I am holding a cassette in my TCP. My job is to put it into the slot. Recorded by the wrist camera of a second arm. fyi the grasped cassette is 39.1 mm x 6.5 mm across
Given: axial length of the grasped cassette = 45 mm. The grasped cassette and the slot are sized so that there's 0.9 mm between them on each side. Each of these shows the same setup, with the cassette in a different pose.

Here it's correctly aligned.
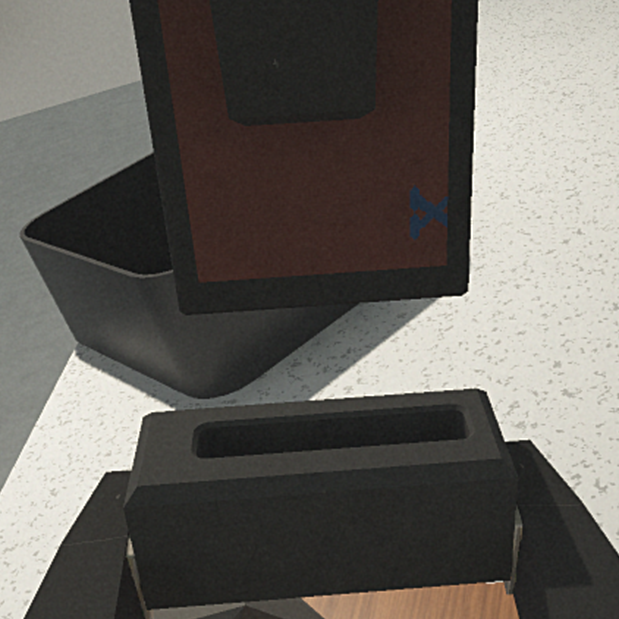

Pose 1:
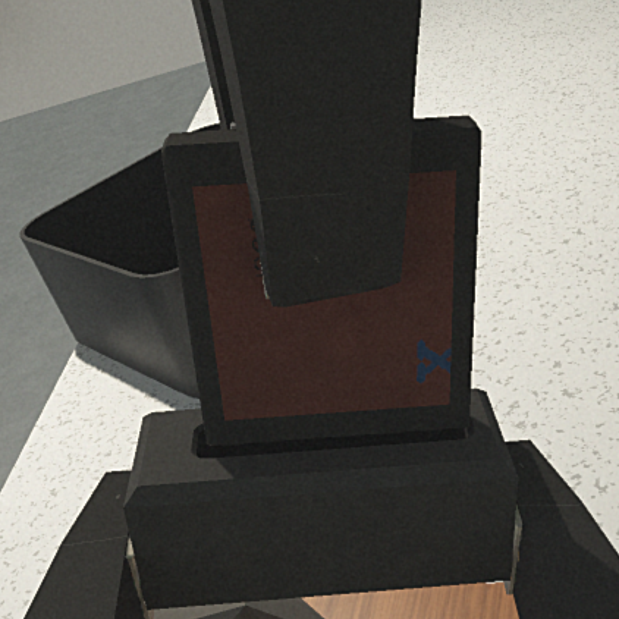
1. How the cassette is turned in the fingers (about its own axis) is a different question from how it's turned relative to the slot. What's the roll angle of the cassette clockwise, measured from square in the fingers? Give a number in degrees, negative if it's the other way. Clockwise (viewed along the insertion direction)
11
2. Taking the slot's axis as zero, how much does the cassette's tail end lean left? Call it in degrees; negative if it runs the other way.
0
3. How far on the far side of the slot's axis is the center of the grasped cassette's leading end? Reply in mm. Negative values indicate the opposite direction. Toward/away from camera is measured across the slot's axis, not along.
0.0
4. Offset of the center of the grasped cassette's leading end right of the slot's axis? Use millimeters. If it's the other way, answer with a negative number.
0.8

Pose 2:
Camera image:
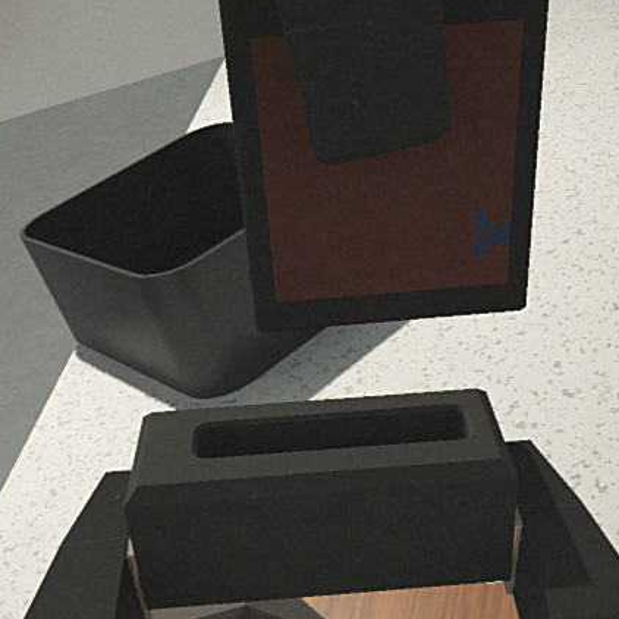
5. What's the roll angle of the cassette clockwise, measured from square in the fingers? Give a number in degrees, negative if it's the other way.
0
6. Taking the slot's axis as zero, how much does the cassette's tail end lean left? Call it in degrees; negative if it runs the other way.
0
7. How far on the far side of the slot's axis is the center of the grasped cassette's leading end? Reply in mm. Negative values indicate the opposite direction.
5.9
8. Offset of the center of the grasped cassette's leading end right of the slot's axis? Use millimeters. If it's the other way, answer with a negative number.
9.2

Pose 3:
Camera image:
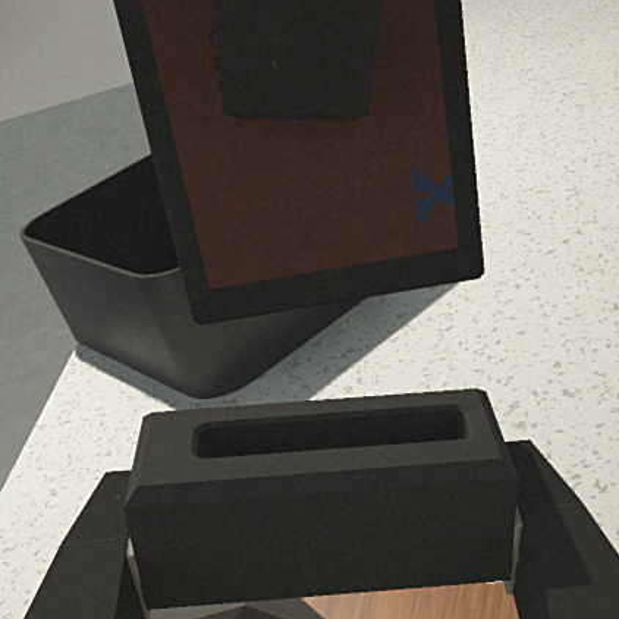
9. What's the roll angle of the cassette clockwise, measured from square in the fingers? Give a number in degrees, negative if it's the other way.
-1
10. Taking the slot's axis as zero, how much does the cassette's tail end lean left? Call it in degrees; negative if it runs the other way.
6
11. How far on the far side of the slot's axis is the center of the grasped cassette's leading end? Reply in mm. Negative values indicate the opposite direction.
-2.0
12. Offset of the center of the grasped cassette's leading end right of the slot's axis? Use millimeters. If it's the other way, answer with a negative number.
2.0

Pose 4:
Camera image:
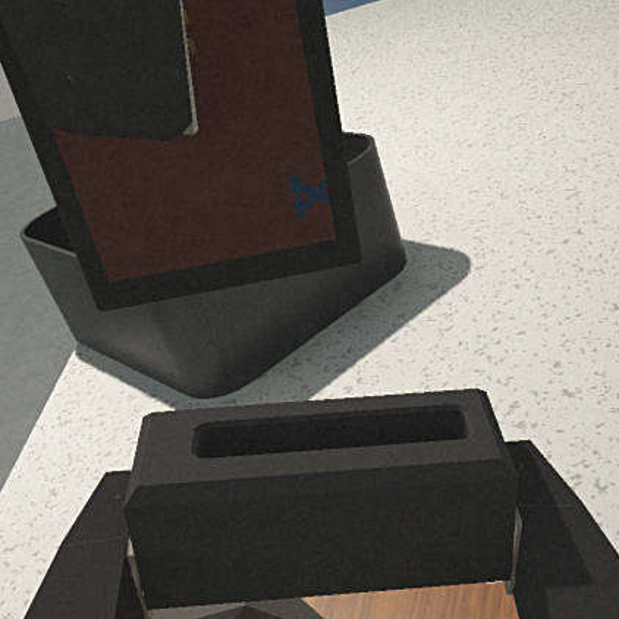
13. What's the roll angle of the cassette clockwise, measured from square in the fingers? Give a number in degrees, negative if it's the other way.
-25
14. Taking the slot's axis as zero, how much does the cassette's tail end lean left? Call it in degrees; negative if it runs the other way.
6
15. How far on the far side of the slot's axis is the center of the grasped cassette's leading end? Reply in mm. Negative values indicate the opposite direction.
11.2
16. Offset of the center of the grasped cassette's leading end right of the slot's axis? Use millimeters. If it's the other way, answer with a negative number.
-13.0

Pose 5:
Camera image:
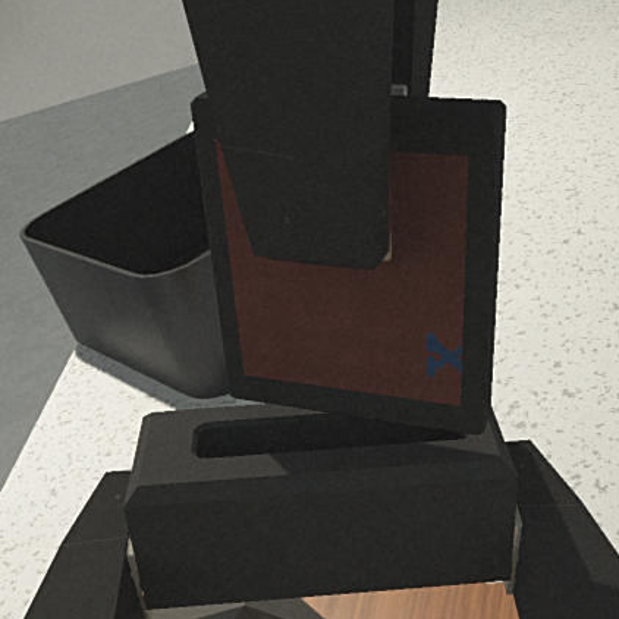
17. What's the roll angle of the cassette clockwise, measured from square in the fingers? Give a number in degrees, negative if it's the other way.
0
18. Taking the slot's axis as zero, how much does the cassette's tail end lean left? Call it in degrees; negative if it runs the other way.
0
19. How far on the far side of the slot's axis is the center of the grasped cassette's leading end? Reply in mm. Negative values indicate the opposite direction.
0.1
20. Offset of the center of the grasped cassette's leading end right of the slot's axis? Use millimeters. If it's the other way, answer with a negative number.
3.8

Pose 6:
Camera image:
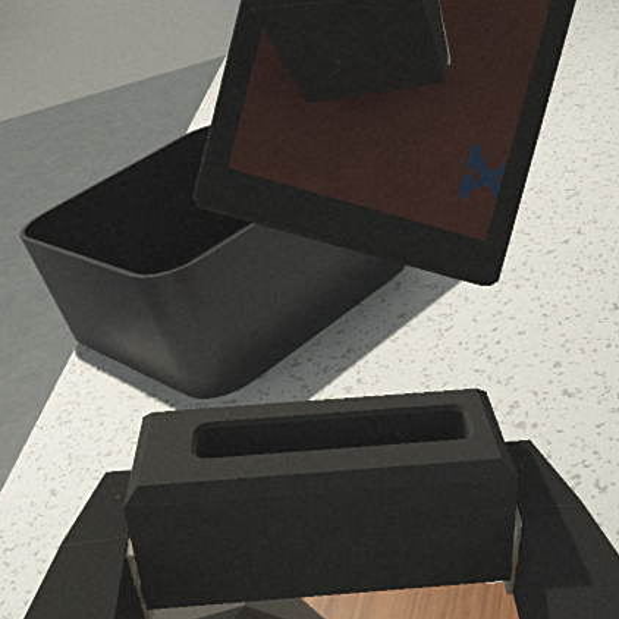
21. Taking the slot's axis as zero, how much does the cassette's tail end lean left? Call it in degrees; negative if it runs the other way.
-18
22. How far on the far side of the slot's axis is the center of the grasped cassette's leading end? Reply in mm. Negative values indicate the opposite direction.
-6.3
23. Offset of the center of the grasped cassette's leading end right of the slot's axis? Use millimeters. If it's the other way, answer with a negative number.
3.2

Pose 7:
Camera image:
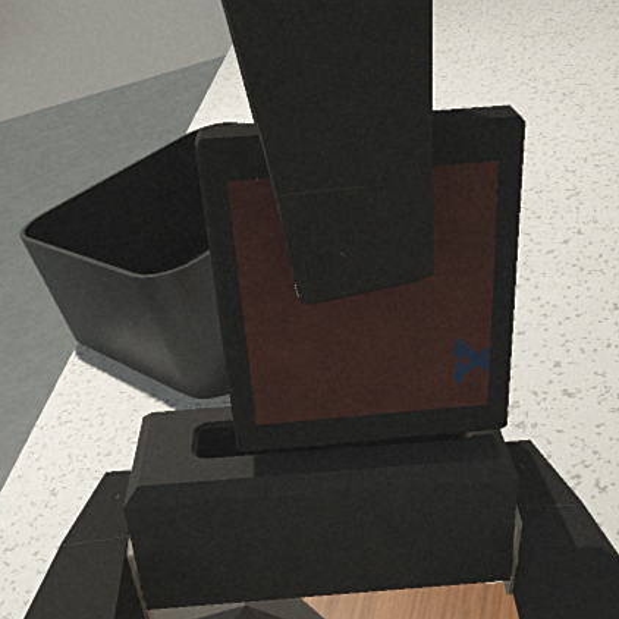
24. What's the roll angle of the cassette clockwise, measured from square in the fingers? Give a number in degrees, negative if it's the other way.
5
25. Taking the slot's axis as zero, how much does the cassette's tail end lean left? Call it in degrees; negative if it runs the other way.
0
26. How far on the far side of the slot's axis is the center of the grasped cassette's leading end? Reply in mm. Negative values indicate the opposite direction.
-3.6
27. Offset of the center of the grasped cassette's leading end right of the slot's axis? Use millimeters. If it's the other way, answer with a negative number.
5.7
